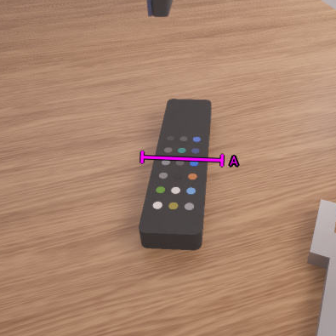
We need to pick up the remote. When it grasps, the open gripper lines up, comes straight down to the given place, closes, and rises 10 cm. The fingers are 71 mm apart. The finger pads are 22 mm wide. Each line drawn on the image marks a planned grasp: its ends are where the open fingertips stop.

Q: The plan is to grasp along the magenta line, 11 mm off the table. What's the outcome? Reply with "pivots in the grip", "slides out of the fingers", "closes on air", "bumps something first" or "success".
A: success
